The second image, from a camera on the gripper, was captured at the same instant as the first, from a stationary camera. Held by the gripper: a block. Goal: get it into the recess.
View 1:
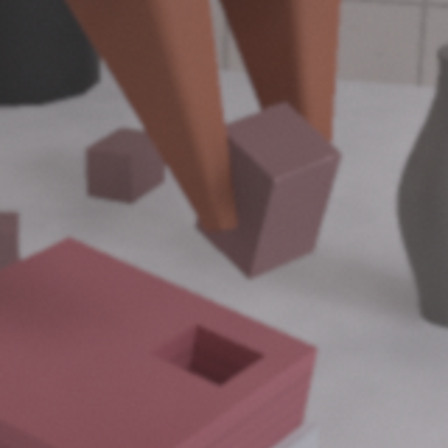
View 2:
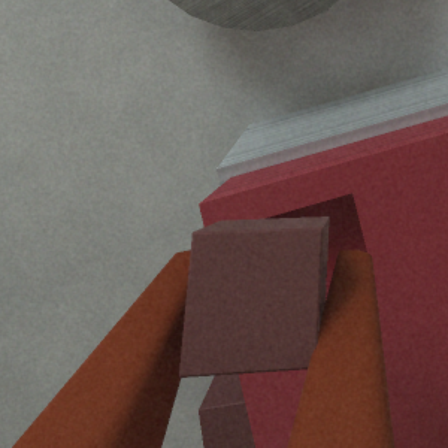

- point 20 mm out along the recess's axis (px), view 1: (221, 269)
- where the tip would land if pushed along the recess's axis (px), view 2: (312, 219)
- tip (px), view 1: (254, 240)
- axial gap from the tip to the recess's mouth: 29.1 mm

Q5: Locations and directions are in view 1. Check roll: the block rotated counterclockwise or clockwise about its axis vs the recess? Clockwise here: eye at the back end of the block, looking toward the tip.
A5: clockwise

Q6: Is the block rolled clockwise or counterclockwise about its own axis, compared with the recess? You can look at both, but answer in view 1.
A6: clockwise
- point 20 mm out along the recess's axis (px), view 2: (294, 292)

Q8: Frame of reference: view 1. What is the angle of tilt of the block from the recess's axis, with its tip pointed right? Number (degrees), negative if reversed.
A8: -3

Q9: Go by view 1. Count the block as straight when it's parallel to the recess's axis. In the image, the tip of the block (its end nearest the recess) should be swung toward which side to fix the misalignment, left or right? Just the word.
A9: right
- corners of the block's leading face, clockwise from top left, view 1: (194, 228), (259, 201), (313, 252), (248, 281)
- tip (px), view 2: (272, 275)
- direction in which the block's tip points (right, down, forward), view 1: [-0.20, 0.68, 0.71]

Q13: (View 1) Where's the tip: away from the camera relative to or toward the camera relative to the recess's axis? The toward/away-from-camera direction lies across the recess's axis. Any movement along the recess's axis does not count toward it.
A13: toward

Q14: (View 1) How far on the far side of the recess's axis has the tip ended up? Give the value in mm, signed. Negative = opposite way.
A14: -3.0
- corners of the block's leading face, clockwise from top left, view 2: (221, 220), (329, 216), (324, 332), (211, 338)
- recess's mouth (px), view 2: (319, 251)
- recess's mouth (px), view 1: (208, 354)
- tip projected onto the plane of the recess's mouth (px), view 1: (232, 366)
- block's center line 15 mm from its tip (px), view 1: (268, 183)

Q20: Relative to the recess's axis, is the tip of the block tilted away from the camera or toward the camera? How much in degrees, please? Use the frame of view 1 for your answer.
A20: 16 degrees away
